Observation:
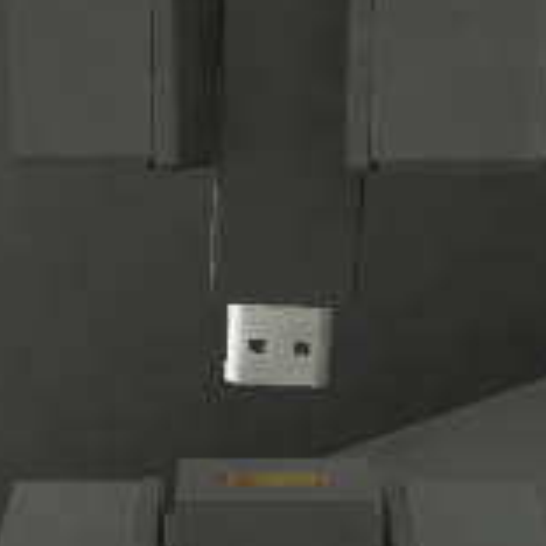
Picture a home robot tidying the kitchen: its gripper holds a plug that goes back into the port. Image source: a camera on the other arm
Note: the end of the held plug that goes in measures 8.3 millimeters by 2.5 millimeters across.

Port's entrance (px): [274, 478]
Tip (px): [276, 382]
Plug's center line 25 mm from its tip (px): [297, 62]
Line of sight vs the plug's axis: 73°
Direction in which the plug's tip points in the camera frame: [-0.06, 0.90, 0.43]
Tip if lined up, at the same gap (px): [274, 394]
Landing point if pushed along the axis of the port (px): [275, 465]
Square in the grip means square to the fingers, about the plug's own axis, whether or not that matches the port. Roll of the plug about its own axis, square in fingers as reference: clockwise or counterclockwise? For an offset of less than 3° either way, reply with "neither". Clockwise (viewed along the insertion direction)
Counterclockwise
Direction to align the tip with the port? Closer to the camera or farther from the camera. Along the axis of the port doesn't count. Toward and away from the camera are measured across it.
Closer
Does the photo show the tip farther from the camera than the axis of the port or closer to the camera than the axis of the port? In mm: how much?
Farther, 3.1 mm
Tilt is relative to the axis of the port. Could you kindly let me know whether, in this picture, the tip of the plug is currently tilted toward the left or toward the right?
The tip is tilted toward the left.
